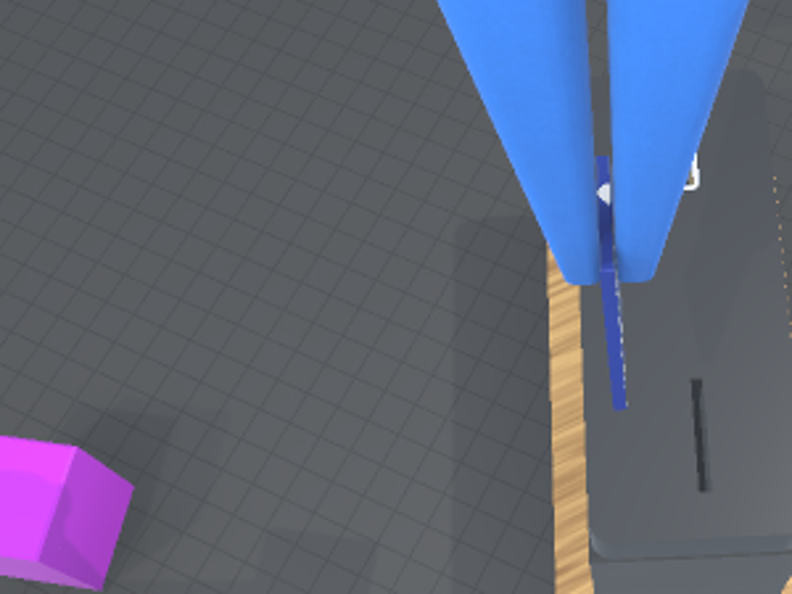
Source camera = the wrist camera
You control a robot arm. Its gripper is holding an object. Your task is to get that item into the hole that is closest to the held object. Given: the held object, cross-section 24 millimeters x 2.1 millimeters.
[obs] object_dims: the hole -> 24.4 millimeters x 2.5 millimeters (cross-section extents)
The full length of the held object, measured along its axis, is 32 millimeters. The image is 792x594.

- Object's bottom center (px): x=617, y=353
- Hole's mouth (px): x=701, y=434
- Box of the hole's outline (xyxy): [690, 378, 711, 492]
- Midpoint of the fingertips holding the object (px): x=608, y=265
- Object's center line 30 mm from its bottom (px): x=605, y=220
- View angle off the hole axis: 20°
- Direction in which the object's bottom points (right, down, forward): [0.06, 0.59, 0.81]
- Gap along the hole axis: 41.8 mm
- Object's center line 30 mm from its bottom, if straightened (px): x=614, y=266
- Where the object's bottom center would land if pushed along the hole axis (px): x=620, y=437

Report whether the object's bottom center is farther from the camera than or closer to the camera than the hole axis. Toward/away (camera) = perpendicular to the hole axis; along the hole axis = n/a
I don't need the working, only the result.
Closer

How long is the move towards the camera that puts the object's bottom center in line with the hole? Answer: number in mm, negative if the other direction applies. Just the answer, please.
-1.8

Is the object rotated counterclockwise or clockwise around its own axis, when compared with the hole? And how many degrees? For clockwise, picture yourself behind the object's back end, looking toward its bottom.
0°

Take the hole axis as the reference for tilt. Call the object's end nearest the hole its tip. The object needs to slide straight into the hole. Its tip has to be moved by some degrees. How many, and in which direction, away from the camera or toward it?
16 degrees, away from the camera.

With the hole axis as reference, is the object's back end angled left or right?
Left

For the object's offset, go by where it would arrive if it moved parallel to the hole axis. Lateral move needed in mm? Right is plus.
16.1 mm

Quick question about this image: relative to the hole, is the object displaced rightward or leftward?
It's displaced leftward.
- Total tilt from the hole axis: 16°
